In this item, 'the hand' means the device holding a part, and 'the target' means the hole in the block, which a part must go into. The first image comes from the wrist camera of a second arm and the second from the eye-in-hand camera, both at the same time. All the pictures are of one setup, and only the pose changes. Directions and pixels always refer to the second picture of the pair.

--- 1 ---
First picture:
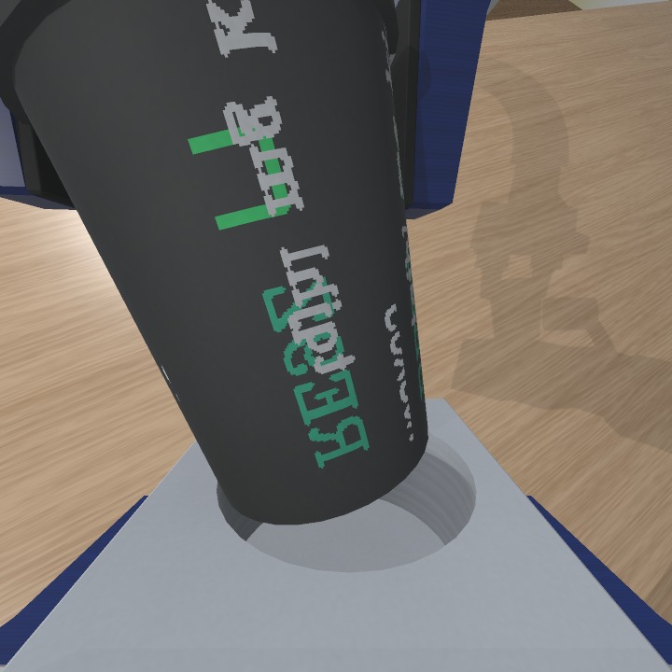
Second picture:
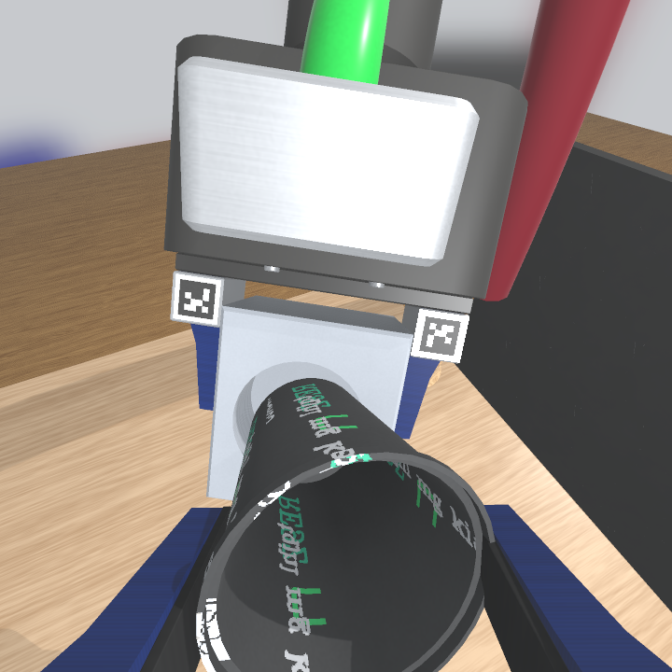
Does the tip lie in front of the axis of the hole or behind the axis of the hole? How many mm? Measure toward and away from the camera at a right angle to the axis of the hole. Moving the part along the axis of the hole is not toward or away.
In front, 1.1 mm
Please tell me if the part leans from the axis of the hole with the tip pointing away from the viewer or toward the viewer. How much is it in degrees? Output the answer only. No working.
Away, 5 degrees
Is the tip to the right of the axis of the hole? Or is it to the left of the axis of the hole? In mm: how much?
Right, 3.6 mm
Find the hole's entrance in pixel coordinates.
[298, 425]
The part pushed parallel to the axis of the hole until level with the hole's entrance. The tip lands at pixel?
[309, 425]

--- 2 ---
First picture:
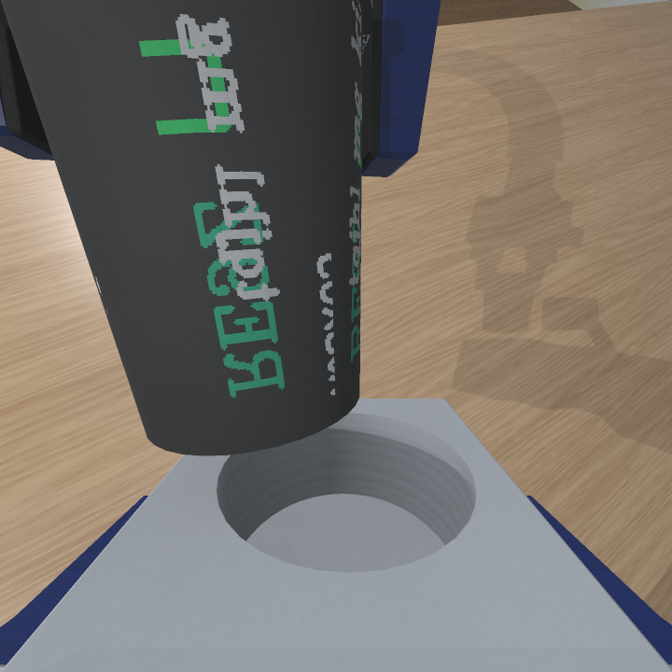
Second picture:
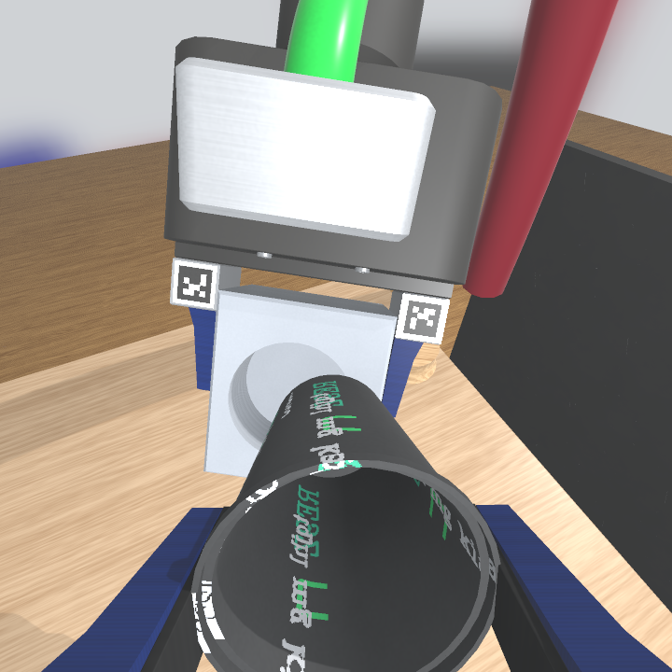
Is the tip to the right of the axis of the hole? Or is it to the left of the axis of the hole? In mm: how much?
Right, 15.9 mm
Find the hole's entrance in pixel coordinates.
[290, 403]
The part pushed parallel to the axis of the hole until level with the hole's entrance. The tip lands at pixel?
[332, 412]

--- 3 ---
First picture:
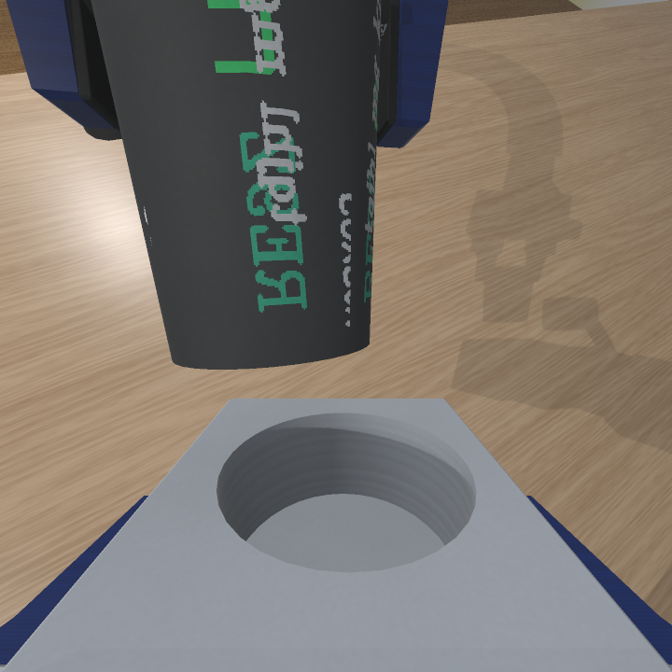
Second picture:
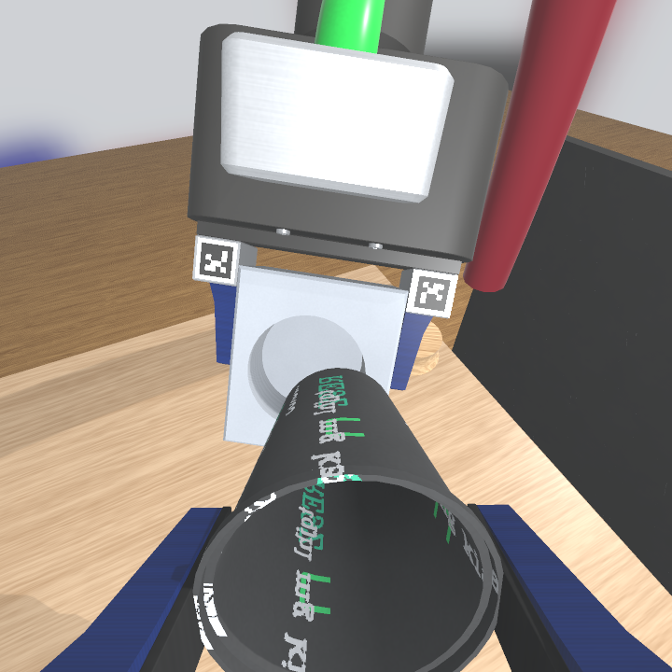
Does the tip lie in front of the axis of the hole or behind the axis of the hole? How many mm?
Behind, 6.9 mm
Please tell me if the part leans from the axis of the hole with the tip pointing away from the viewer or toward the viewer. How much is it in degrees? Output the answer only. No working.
Toward, 3 degrees
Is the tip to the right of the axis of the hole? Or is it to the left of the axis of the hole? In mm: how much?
Right, 13.9 mm
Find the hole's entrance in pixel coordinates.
[306, 373]
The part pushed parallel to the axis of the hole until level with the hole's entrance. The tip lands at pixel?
[338, 396]

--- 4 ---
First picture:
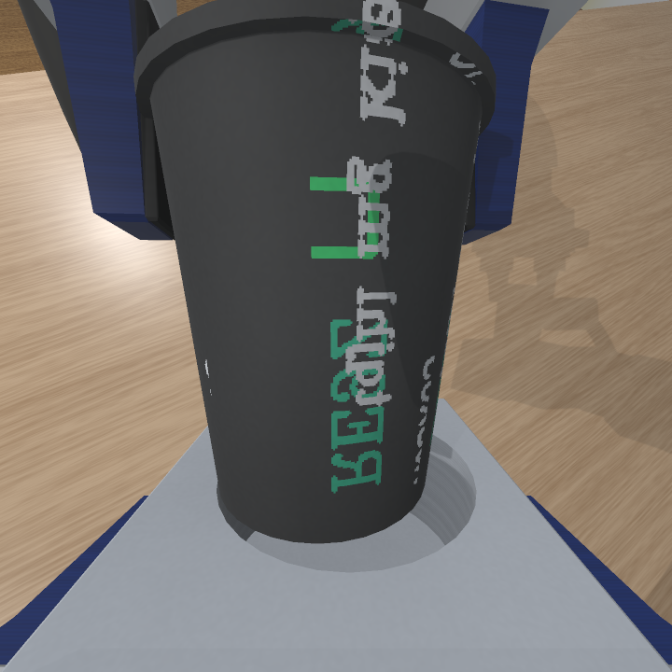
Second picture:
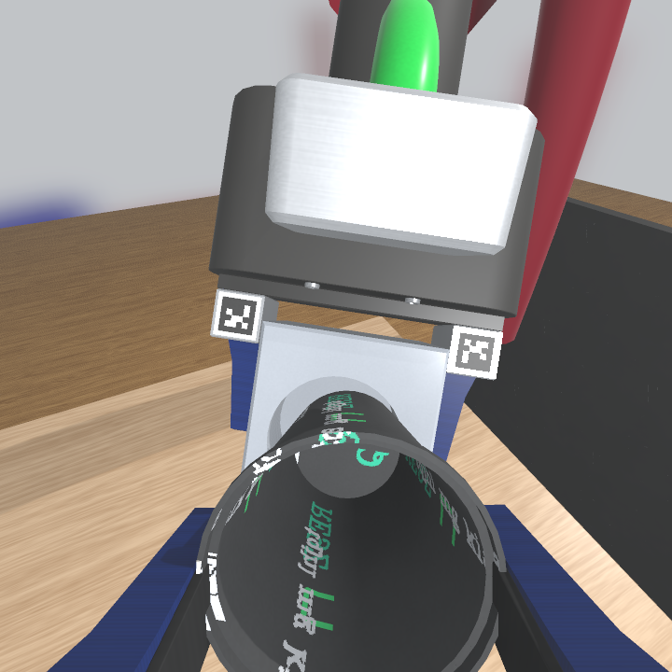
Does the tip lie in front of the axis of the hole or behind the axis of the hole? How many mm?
Behind, 0.3 mm
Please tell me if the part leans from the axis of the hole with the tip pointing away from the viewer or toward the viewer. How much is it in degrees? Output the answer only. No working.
0 degrees
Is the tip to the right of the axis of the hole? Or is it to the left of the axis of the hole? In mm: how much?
Right, 4.1 mm
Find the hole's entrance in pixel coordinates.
[334, 444]
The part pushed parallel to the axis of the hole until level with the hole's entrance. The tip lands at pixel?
[346, 445]

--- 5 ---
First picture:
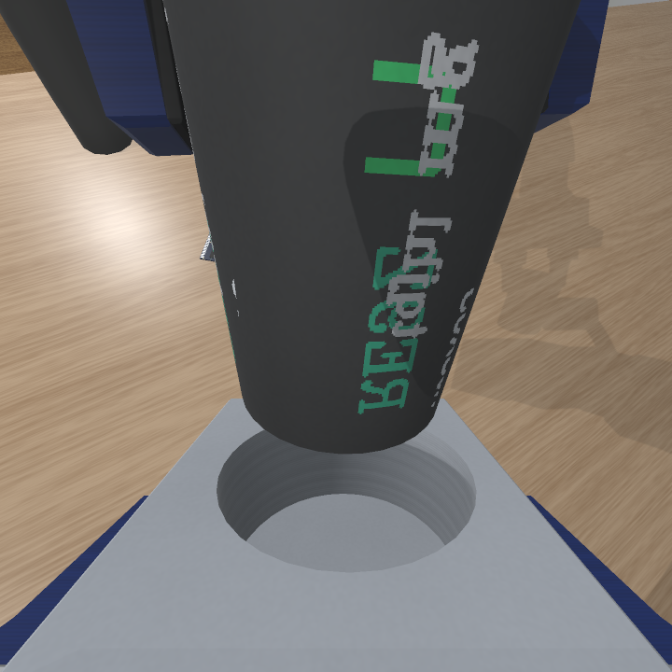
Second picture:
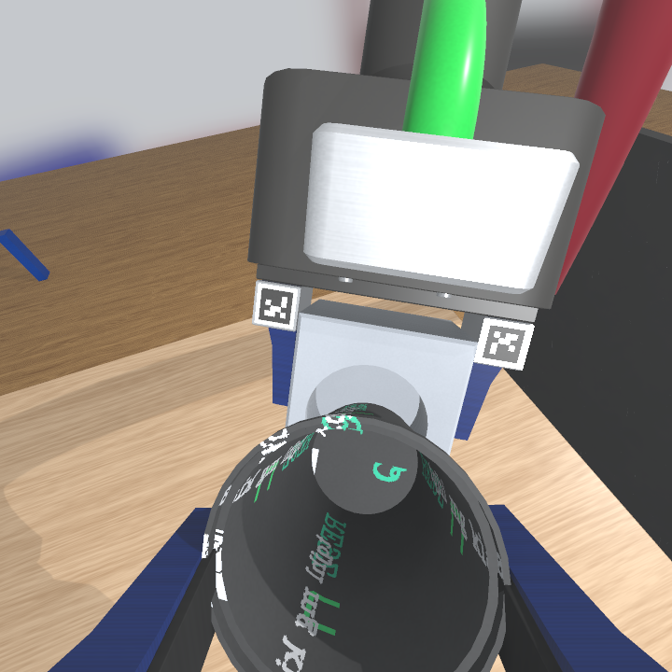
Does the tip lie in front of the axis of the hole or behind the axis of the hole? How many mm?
Behind, 5.2 mm
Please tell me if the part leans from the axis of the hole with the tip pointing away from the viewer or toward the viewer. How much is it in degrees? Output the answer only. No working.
Away, 16 degrees
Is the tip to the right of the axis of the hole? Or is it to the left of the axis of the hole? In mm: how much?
Right, 0.4 mm
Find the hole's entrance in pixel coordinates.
[365, 423]
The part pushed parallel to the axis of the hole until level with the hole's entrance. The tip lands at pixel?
[365, 436]

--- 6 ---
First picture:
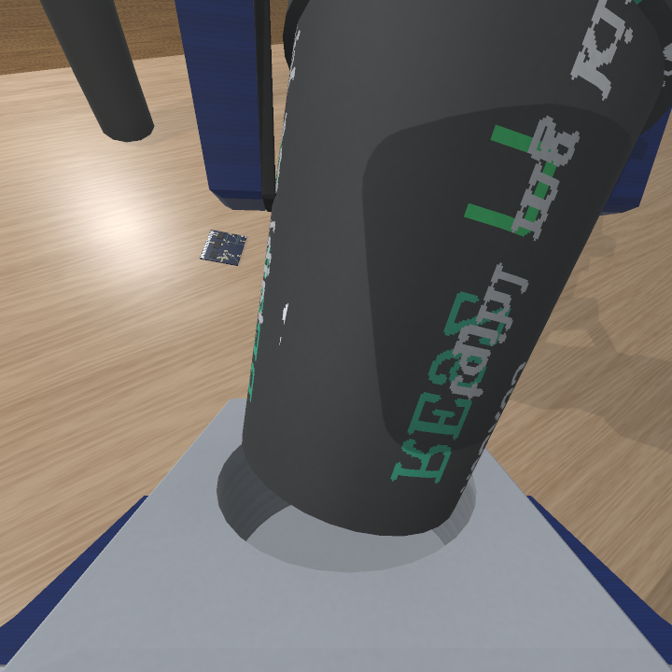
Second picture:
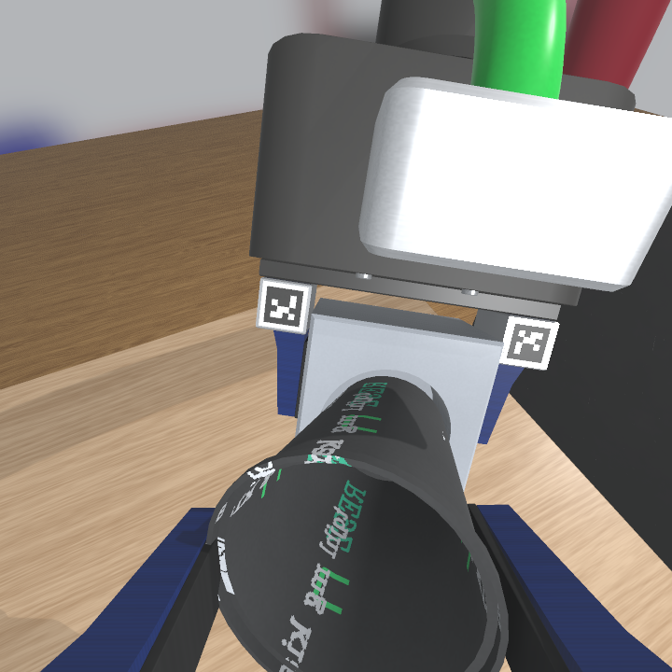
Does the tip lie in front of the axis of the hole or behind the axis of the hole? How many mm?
In front, 3.5 mm
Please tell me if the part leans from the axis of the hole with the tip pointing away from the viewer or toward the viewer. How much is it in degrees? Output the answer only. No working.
Away, 6 degrees
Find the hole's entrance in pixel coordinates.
[383, 432]
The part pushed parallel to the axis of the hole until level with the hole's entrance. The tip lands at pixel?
[383, 423]
